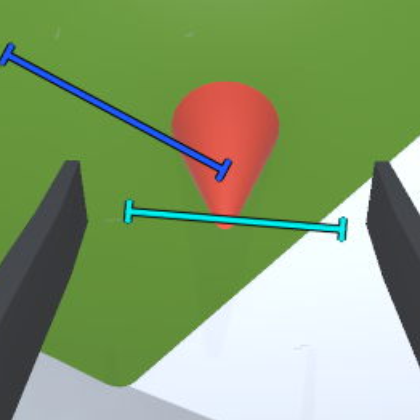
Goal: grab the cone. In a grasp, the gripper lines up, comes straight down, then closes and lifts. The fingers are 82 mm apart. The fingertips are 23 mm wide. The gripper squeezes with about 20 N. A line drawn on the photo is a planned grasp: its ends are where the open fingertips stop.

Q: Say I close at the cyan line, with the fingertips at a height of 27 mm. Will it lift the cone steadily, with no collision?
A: No.
